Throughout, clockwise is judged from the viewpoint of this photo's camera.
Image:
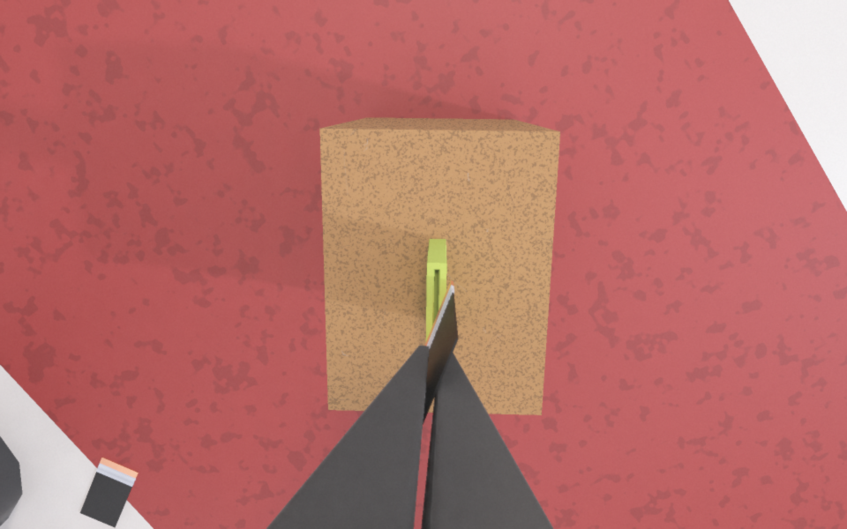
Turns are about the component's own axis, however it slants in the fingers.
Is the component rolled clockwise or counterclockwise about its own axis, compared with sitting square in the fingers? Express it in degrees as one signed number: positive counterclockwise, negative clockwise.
-13
